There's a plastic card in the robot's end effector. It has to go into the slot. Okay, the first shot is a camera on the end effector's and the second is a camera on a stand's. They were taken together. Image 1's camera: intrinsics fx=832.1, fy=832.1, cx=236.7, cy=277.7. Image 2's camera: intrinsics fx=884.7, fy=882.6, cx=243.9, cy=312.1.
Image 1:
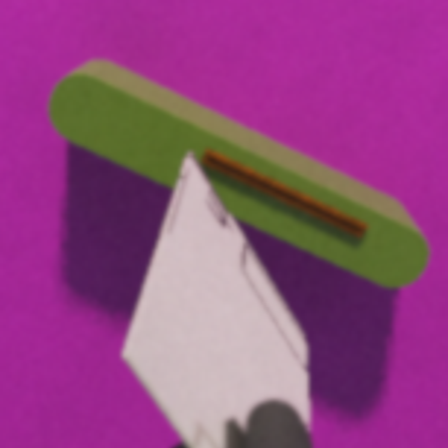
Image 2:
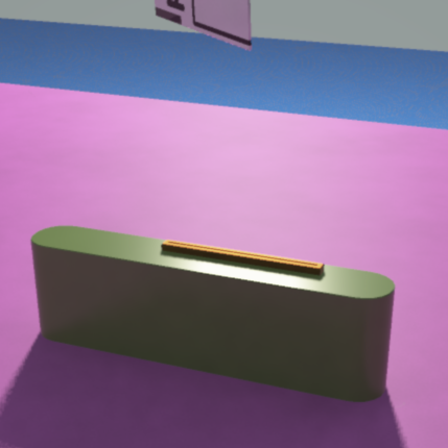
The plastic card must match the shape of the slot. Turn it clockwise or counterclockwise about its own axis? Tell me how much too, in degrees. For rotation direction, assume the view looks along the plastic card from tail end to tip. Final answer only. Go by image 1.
counterclockwise, 35°
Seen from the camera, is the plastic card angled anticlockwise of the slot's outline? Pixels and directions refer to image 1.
No
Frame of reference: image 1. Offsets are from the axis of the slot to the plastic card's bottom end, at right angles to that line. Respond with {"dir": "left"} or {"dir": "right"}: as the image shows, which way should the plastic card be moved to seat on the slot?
{"dir": "right"}
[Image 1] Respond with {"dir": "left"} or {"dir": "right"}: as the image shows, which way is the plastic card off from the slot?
{"dir": "left"}
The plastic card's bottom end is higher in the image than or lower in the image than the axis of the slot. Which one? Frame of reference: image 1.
higher
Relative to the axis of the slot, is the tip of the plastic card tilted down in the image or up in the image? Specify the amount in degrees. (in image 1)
up, 5°
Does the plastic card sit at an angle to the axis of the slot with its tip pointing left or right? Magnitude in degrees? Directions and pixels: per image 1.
right, 3°
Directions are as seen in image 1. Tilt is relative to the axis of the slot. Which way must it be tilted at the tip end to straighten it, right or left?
left
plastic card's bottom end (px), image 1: (249, 250)
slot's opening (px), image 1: (285, 195)
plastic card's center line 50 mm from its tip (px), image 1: (240, 363)
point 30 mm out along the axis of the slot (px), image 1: (291, 222)
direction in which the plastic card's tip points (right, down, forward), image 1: [0.05, -0.44, 0.90]
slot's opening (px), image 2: (240, 253)
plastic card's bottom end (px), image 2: (200, 31)
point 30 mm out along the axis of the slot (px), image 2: (241, 167)
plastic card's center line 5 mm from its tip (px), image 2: (199, 15)
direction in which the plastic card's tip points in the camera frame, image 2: [0.03, 0.85, 0.53]
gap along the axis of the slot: 72 mm
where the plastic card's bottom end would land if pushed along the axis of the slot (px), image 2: (203, 247)
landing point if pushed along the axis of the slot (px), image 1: (246, 177)
